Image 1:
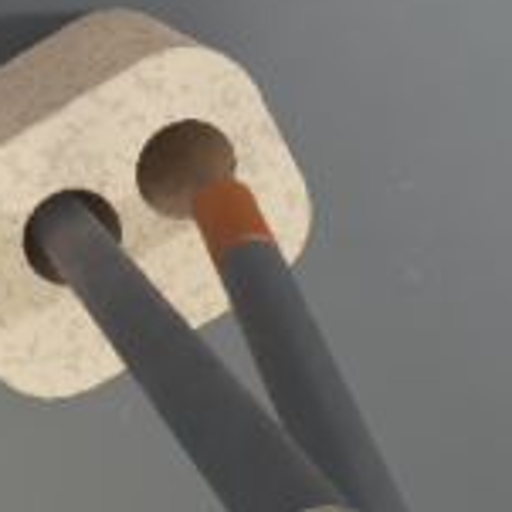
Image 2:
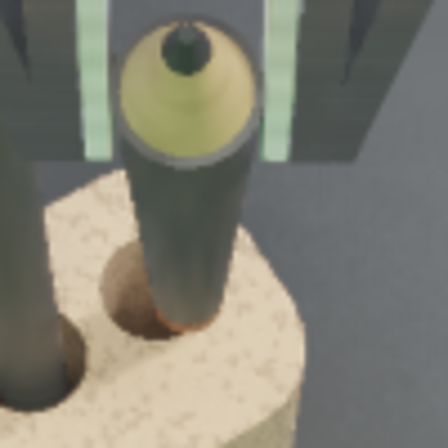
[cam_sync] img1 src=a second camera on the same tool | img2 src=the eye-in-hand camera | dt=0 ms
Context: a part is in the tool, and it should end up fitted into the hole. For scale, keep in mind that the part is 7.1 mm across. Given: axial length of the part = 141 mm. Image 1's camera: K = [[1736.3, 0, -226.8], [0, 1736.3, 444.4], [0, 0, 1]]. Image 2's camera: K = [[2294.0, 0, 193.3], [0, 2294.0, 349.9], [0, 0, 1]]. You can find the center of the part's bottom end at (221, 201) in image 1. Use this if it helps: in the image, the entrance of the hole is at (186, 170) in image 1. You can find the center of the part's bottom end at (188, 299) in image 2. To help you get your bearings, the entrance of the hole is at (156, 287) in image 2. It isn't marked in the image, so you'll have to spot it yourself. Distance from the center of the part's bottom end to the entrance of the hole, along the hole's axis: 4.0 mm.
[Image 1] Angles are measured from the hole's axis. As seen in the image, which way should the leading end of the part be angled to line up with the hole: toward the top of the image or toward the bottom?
bottom
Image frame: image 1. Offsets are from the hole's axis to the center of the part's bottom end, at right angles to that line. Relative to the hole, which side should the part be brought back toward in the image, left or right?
Left
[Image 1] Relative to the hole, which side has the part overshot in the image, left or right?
Right
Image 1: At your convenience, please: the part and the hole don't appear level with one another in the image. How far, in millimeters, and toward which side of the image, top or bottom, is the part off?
Toward the bottom, 3 mm
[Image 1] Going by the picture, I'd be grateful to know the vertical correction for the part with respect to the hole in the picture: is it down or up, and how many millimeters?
Up, 3 mm
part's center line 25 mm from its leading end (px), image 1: (276, 323)
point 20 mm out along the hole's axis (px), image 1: (232, 207)
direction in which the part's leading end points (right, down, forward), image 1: [-0.03, -0.61, 0.79]
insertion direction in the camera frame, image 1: [-0.02, -0.35, 0.94]
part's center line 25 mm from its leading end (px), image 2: (188, 278)
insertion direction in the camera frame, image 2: [0.00, 0.35, 0.94]
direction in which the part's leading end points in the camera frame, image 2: [0.00, 0.05, 1.00]
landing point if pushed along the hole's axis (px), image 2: (188, 313)
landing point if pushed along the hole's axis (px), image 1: (211, 194)
